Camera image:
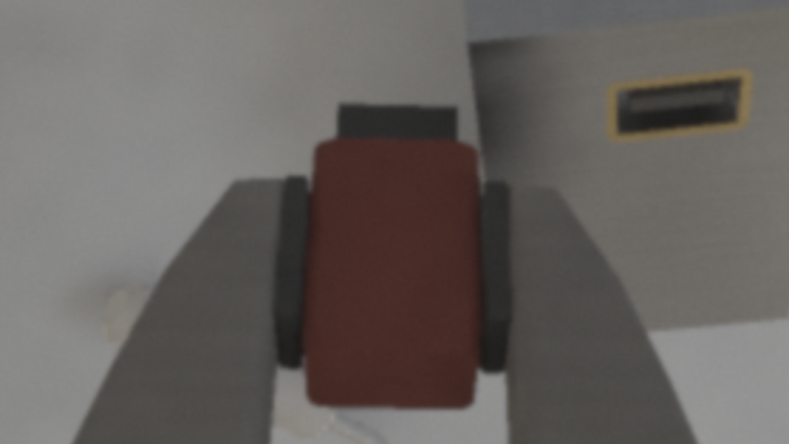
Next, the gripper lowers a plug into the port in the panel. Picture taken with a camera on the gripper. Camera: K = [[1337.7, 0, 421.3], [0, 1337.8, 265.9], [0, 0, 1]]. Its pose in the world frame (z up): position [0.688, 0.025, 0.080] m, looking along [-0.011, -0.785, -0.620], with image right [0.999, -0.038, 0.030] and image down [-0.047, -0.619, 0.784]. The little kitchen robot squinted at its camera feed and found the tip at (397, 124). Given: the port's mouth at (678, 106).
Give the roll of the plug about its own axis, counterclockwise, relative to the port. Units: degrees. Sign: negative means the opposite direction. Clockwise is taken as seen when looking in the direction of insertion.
-8.7

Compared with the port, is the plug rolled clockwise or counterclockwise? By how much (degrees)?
8.7° clockwise

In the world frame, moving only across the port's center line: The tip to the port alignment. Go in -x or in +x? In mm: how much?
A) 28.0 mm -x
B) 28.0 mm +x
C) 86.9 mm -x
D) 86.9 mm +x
B

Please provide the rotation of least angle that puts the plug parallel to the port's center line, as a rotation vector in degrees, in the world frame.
[0, 2, 0]

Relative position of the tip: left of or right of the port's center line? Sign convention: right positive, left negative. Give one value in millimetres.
-27.8

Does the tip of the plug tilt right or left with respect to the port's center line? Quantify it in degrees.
2.1° right

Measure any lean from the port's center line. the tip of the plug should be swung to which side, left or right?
left

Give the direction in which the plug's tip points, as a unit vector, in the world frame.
[0.04, 0.00, -1.00]

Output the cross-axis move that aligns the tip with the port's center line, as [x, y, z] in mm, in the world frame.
[28.0, 0.2, 0.0]
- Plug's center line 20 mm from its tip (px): (393, 283)
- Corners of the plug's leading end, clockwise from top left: (337, 101), (457, 104), (454, 146), (338, 143)
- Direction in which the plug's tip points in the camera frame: [0.01, -0.79, 0.62]
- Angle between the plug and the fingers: 0.0°
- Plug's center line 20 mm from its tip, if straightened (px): (401, 283)
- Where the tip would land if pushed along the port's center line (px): (397, 121)
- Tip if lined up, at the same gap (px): (678, 109)
